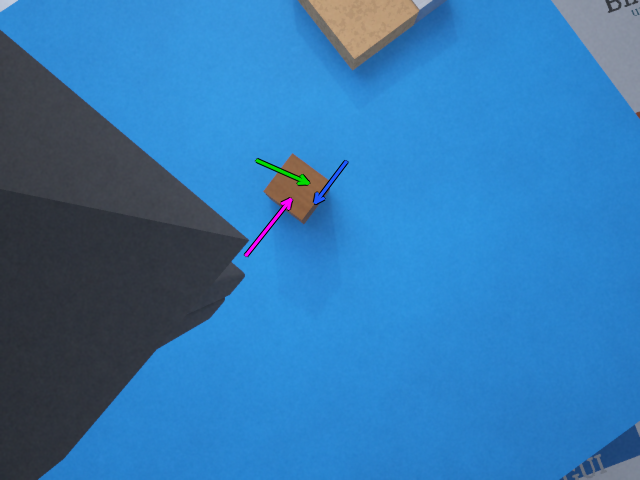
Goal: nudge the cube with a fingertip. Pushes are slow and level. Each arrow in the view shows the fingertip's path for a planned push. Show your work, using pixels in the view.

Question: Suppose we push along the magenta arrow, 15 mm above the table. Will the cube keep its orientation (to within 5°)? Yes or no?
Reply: Center of mass: (298, 190)
Path: (246, 255) to (290, 199)
The line of the push goes through the center of mass.
That leaves almost no lever to turn it.
Answer: Yes
